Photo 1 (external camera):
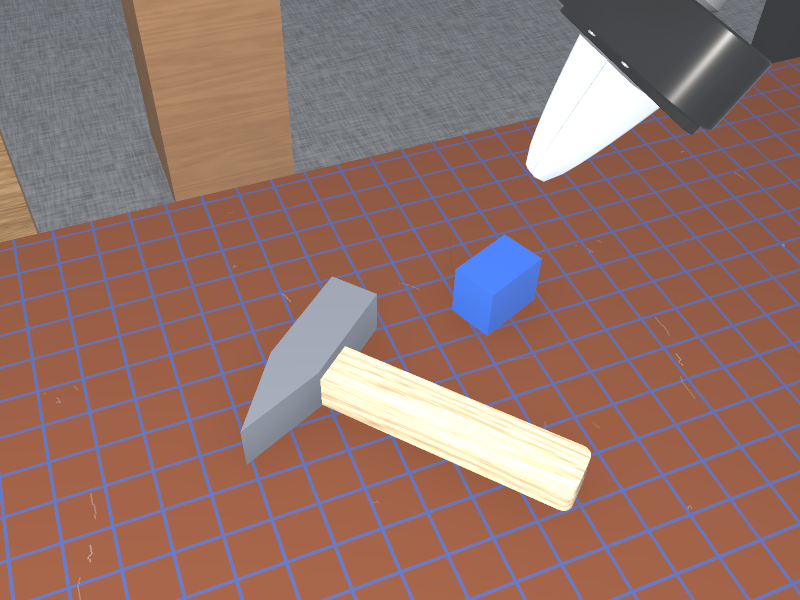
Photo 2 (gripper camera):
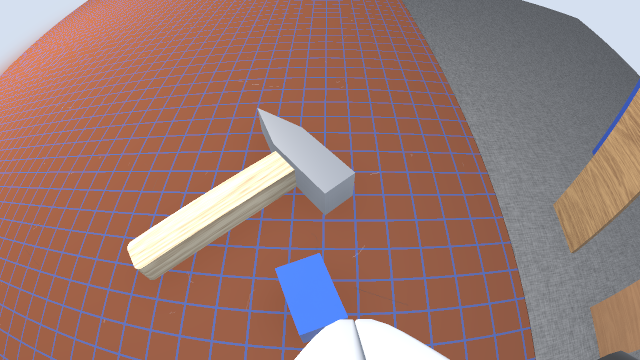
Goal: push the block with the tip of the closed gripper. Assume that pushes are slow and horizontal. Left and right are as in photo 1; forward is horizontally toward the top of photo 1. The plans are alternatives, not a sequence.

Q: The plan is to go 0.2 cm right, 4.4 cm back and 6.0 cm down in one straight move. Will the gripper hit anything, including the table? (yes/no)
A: yes

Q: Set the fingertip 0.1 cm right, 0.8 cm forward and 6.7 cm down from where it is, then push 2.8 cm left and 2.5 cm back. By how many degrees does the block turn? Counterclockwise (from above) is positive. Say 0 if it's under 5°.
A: 22

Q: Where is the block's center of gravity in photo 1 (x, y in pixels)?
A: (496, 284)

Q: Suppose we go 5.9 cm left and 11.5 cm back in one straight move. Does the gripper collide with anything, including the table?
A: No.

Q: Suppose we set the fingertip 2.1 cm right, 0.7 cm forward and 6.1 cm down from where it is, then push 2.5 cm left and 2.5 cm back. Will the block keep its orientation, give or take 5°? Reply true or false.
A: true

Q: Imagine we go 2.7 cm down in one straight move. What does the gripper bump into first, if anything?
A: Nothing

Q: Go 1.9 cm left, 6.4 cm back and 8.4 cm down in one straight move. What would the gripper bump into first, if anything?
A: The block

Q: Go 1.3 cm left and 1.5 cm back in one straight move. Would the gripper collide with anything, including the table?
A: No
